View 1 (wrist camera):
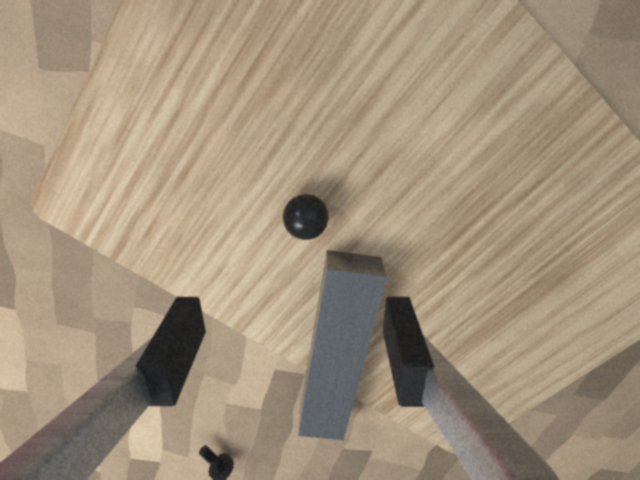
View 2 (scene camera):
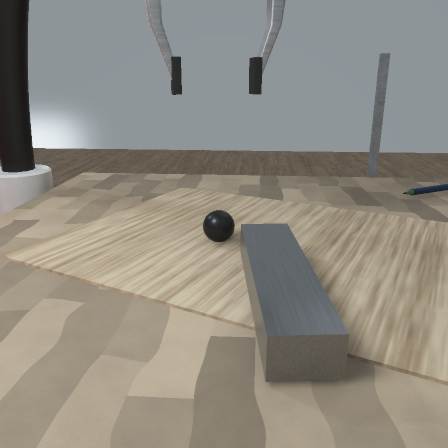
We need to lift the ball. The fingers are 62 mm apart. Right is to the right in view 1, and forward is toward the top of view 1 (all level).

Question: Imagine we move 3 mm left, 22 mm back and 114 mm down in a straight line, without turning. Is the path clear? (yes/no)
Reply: yes
